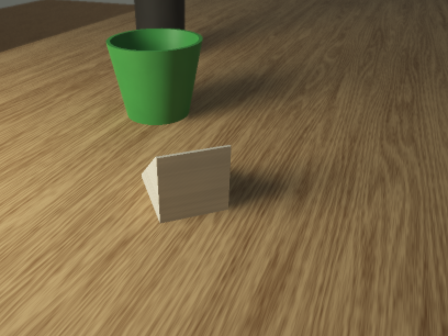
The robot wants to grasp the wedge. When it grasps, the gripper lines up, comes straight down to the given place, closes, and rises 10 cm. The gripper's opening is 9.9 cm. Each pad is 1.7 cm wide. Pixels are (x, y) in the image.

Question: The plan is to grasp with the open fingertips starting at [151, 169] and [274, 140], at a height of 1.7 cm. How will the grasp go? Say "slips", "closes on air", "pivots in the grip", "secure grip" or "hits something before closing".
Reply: hits something before closing
